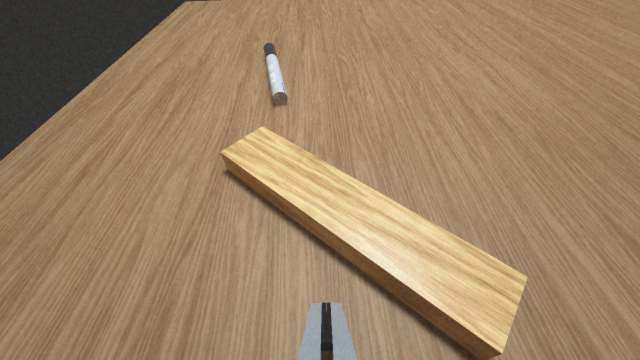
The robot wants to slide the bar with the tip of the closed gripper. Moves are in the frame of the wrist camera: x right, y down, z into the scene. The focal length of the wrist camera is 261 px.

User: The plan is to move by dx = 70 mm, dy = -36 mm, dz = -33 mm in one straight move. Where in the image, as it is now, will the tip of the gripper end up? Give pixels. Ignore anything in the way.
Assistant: [499, 256]

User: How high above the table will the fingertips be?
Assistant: 53 mm

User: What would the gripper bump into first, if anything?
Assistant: Nothing

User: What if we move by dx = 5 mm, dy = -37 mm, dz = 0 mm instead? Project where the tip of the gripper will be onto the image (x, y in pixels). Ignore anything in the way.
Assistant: [334, 236]

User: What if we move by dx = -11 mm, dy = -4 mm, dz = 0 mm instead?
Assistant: [305, 298]

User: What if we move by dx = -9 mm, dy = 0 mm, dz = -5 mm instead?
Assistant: [309, 310]

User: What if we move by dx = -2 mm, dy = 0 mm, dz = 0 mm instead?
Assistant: [321, 305]
